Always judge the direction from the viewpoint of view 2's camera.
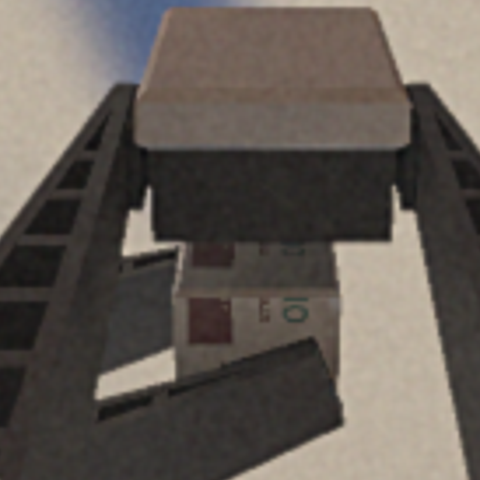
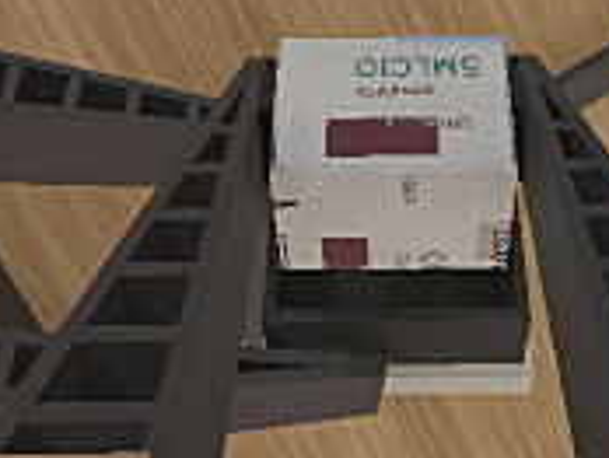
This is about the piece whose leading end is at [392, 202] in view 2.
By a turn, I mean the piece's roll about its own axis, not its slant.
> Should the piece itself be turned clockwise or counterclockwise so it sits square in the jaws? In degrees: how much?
0°

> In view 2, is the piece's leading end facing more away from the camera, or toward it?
Away
